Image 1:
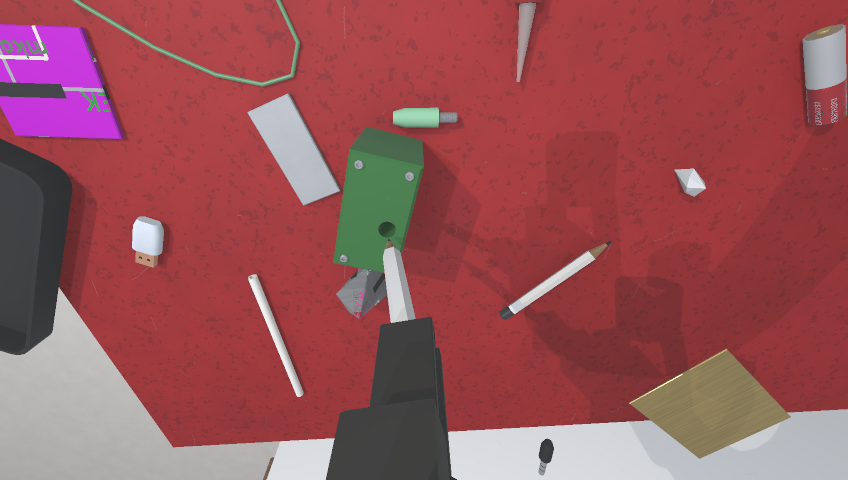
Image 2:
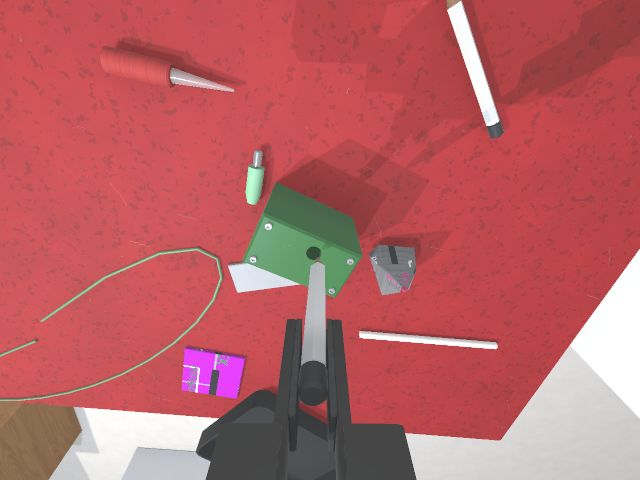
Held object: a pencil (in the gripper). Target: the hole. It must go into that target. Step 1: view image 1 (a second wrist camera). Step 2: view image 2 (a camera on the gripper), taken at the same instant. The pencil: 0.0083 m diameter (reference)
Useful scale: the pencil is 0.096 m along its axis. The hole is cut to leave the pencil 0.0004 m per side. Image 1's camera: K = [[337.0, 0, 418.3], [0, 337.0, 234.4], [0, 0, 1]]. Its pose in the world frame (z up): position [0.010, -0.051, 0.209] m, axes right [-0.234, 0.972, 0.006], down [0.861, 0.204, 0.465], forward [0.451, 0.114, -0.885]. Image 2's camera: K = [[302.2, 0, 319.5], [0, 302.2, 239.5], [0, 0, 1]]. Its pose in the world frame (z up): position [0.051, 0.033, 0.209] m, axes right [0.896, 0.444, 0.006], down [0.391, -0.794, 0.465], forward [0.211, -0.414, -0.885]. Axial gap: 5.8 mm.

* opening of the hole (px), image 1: (387, 229)
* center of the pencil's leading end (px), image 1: (388, 239)
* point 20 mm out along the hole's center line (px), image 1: (383, 249)
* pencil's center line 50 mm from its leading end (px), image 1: (399, 298)
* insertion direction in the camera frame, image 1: [-0.01, -0.46, 0.89]
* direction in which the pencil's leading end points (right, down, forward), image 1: [-0.15, -0.41, 0.90]
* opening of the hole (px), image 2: (313, 253)
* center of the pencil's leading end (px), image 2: (318, 257)
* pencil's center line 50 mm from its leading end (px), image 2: (316, 303)
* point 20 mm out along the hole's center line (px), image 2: (313, 272)
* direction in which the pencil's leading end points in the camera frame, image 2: [0.01, -0.32, 0.95]
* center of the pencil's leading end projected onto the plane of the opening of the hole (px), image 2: (318, 252)
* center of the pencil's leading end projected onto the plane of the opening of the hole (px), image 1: (389, 234)

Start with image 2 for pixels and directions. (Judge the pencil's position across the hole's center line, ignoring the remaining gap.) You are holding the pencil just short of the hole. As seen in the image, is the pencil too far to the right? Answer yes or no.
Yes

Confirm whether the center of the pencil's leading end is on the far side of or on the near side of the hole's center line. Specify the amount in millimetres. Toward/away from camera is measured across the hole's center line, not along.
near side, 0.7 mm

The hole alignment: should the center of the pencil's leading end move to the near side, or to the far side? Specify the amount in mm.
far side, 0.7 mm

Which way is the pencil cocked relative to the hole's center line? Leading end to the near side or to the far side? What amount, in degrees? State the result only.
far side, 9°

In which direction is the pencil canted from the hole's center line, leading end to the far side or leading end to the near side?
far side
